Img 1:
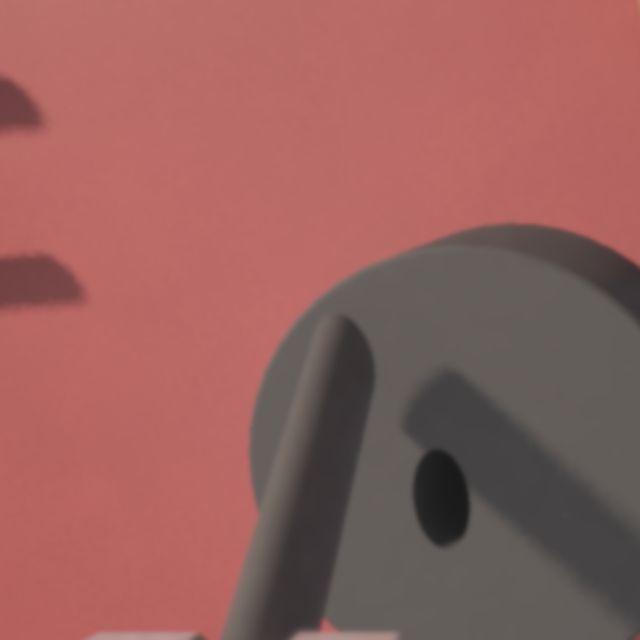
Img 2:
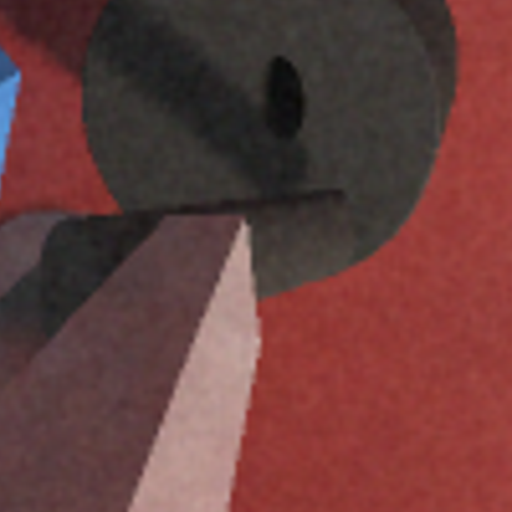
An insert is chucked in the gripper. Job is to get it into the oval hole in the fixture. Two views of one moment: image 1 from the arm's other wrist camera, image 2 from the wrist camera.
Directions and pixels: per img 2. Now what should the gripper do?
Swing the insert's tail end 7° to the right and 19° toward the bottom of the picture, pivoting on its tip. Move the insert 6.6 mm to the left and 14.8 mm toward the top of the picture. Then push it straight in.
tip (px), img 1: (344, 363)
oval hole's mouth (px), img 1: (441, 499)
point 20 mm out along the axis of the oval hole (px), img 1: (386, 563)
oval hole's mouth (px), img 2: (281, 99)
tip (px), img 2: (334, 231)
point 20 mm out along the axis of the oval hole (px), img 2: (238, 153)
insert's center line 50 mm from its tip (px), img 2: (133, 276)
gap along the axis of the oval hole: 5.4 mm
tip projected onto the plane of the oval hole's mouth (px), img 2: (342, 214)
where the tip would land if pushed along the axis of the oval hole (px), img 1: (361, 353)
